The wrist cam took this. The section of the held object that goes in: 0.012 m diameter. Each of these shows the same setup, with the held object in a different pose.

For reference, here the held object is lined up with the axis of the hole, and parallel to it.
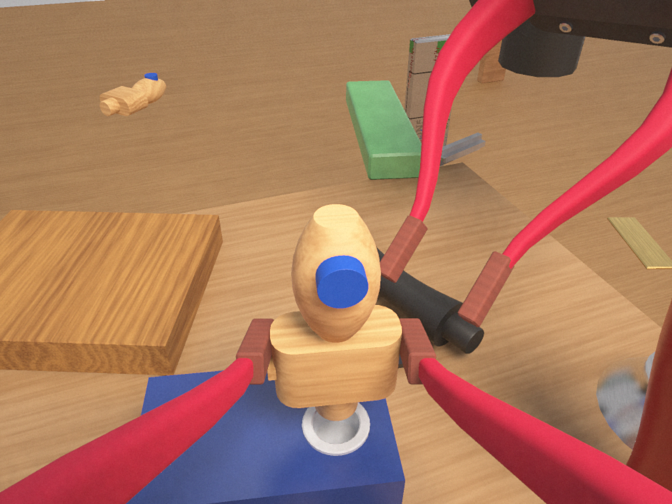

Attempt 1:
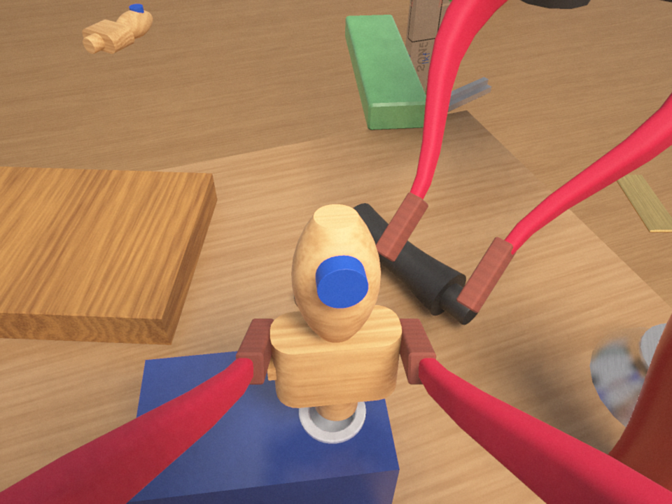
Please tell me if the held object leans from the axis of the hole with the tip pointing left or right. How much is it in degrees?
right, 0.4 degrees

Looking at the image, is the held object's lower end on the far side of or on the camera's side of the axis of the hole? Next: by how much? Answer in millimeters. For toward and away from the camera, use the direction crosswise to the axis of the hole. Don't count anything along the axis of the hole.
camera's side, 2.3 mm

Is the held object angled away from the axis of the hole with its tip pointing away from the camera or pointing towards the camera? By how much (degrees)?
towards, 8.2 degrees
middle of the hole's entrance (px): (332, 409)

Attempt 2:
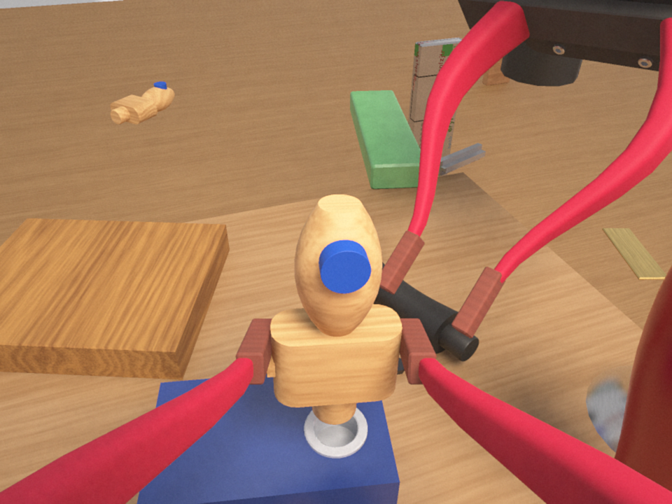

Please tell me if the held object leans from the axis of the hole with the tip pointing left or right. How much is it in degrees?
left, 1.3 degrees

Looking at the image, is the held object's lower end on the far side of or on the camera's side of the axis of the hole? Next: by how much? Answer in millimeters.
camera's side, 7.4 mm

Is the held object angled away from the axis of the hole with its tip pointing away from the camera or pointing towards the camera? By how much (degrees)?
towards, 5.8 degrees
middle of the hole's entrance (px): (335, 426)

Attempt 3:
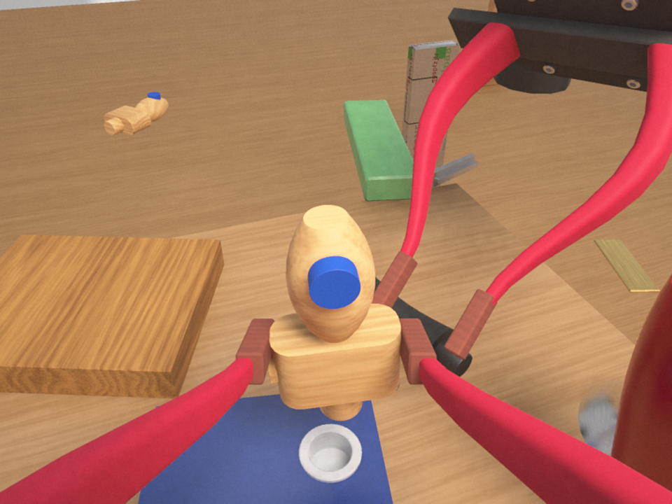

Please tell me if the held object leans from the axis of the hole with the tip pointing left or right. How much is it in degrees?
right, 3.2 degrees

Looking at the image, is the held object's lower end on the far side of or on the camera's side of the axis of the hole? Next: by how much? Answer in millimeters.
camera's side, 1.8 mm

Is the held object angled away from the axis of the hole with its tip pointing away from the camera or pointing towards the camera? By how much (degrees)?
away, 0.2 degrees
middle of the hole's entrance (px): (330, 450)

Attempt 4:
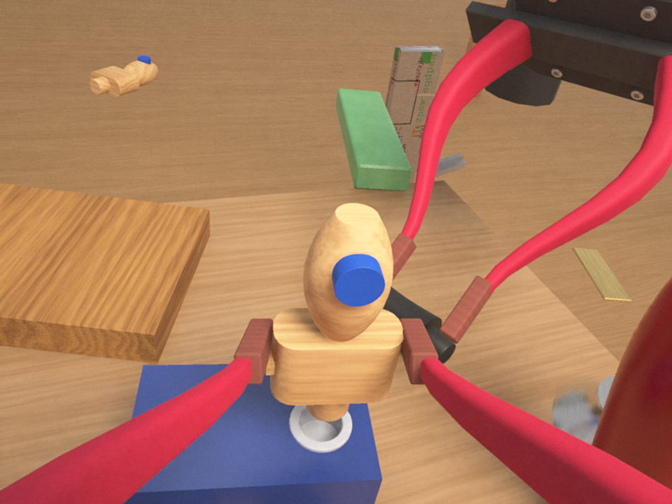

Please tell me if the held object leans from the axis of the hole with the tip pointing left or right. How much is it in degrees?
right, 0.6 degrees

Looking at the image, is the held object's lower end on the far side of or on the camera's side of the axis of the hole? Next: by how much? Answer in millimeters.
camera's side, 7.2 mm

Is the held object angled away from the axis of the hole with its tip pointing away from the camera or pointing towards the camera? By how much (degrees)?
towards, 1.4 degrees
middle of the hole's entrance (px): (321, 421)

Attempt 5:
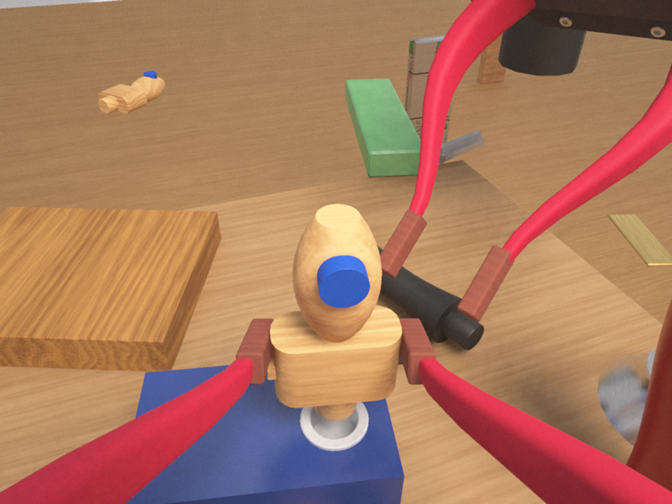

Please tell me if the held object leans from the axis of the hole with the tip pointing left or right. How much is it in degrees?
left, 0.6 degrees

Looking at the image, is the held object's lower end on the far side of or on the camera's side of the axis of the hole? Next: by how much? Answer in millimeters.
far side, 0.1 mm

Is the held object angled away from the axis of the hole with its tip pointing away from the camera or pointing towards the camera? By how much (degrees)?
0.0 degrees
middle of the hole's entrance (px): (334, 417)

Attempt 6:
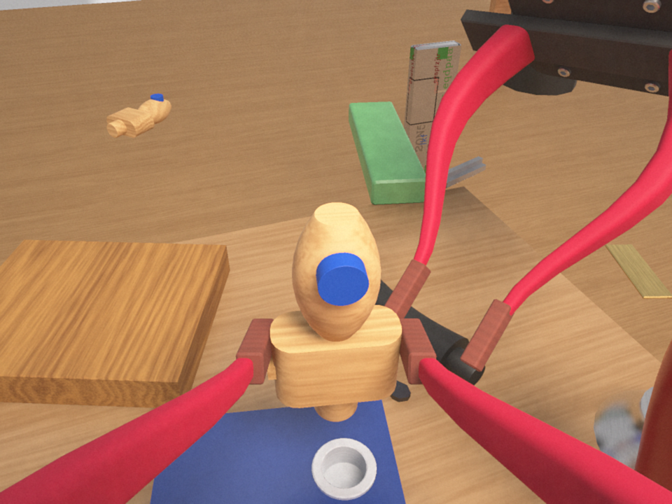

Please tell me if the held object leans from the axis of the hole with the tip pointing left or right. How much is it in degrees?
left, 0.2 degrees

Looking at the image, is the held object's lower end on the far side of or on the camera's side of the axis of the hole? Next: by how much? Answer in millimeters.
far side, 3.3 mm

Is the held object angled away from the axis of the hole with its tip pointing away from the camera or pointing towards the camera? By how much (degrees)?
towards, 1.0 degrees
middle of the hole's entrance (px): (344, 466)

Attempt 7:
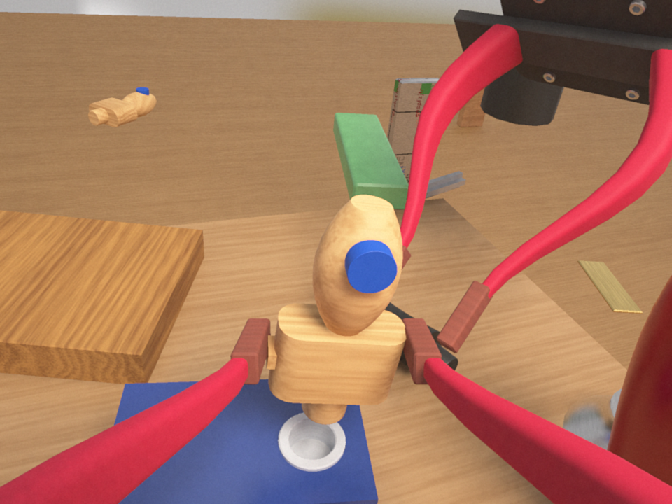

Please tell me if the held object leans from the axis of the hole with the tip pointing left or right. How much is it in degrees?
left, 5.2 degrees

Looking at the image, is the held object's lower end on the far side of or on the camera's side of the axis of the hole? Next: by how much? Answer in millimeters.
camera's side, 0.9 mm

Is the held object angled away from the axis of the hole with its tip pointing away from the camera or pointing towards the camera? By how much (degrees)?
towards, 3.9 degrees
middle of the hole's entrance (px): (312, 438)
